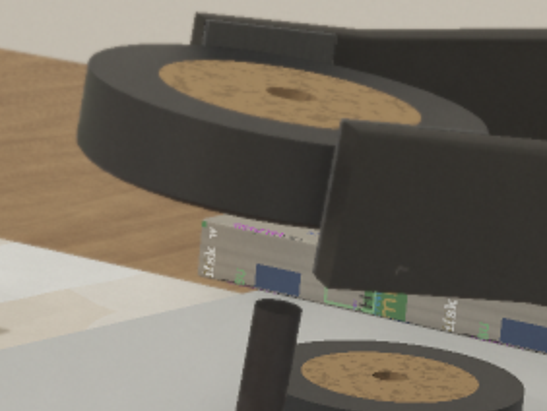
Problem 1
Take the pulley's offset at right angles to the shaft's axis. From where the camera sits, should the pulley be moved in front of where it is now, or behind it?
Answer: behind
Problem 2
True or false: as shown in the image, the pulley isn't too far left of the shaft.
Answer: False
